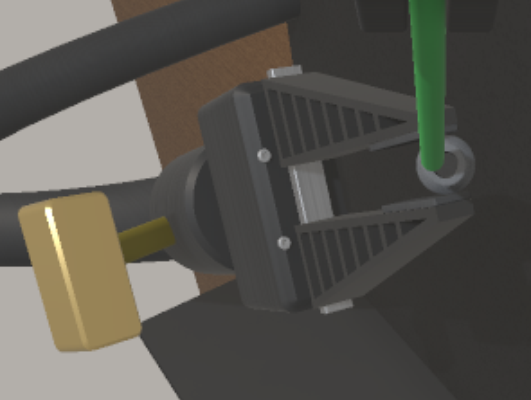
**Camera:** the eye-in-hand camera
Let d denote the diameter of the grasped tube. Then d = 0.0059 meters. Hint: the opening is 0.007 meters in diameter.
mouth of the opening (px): (445, 165)
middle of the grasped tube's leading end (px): (432, 159)
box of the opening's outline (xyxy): [432, 151, 459, 178]
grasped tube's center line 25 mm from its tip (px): (431, 127)
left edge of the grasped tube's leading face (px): (420, 159)
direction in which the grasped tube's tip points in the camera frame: [0.02, 0.08, 1.00]
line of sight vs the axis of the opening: 0°
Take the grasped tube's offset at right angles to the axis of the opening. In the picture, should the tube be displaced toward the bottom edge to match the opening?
Yes
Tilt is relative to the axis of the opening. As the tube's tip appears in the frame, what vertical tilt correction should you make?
Tip tilted up
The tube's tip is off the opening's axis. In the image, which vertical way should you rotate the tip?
Up
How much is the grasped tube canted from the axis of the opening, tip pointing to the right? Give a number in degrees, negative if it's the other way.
0
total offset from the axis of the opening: 4 mm
